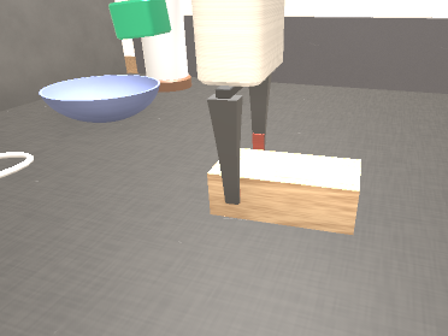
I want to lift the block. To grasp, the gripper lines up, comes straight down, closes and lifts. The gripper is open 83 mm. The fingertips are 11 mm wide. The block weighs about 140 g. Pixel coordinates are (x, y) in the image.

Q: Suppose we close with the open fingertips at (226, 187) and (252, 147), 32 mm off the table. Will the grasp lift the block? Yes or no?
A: Yes
